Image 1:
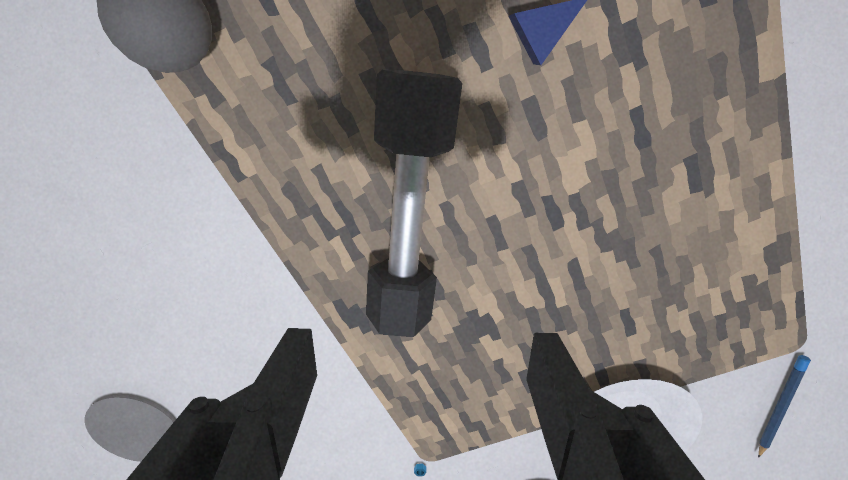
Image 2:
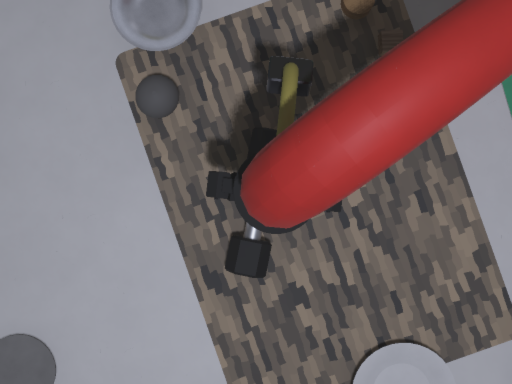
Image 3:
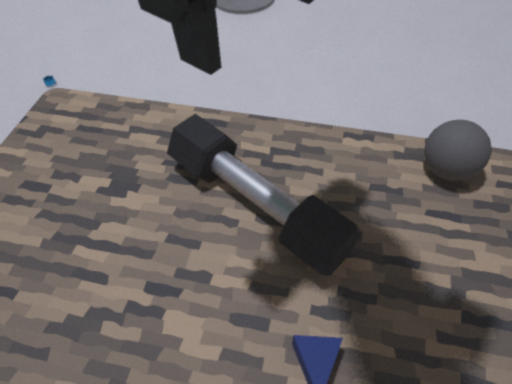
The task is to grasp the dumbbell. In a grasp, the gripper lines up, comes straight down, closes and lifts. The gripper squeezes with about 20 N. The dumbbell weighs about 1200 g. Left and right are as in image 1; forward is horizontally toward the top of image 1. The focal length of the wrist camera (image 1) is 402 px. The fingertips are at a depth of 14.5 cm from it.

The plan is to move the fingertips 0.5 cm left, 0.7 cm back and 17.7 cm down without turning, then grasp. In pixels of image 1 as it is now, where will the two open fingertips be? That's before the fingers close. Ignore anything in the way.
(367, 203) and (468, 205)

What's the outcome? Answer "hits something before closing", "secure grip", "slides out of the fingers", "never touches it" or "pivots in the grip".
secure grip
